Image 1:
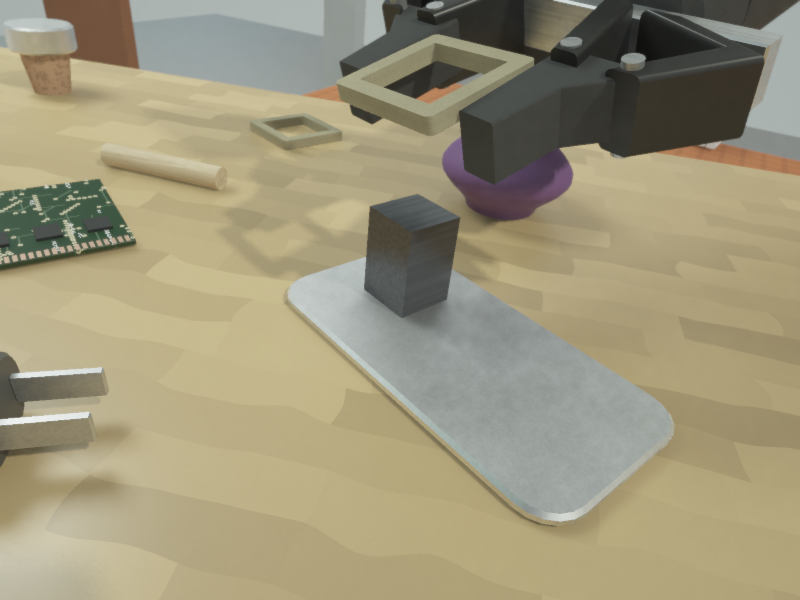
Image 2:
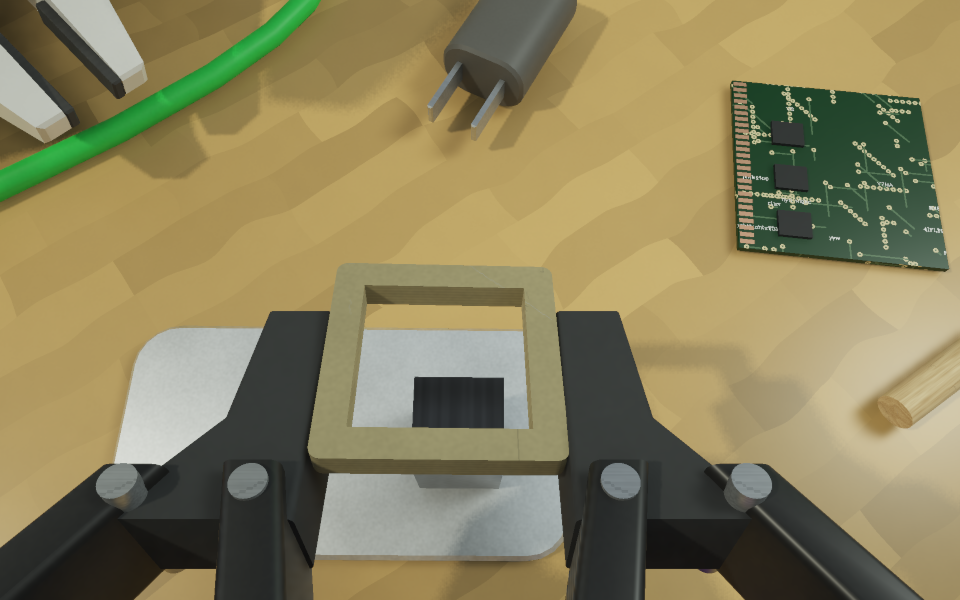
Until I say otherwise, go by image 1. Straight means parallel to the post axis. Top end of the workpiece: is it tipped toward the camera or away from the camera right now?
toward
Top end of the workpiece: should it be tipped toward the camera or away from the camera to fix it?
away
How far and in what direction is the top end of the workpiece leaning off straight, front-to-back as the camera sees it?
11° toward the camera
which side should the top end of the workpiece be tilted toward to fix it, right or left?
right
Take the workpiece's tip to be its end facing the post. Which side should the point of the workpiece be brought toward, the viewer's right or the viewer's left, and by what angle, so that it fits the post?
The viewer's left, 13°
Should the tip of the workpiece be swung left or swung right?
It should be swung left.
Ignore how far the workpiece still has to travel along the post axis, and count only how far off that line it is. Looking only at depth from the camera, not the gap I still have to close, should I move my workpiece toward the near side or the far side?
Toward the far side.
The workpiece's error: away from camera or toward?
Toward the camera.
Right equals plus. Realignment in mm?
-1.2 mm
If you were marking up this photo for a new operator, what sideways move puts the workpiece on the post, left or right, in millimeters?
Left, 1.2 mm
